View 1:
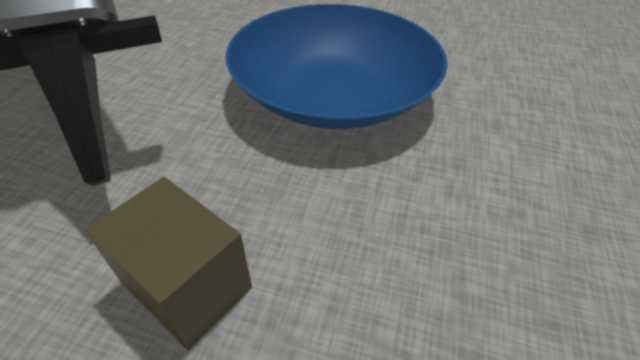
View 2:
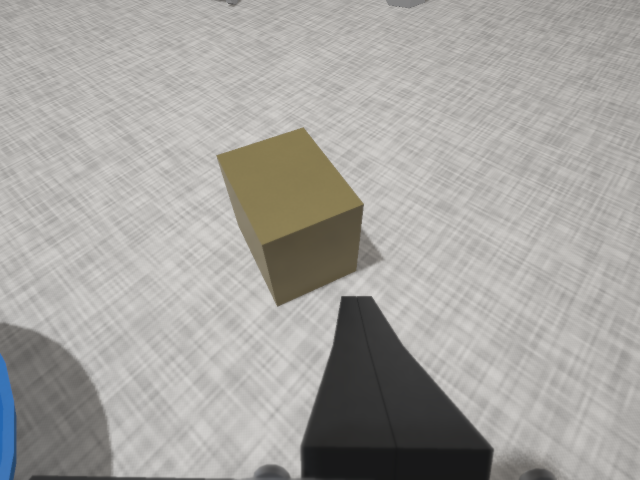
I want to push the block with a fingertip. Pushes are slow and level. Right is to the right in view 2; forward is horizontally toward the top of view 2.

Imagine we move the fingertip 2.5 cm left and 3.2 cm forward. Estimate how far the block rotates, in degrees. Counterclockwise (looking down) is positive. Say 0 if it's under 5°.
-10

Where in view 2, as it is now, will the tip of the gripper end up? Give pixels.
(288, 239)
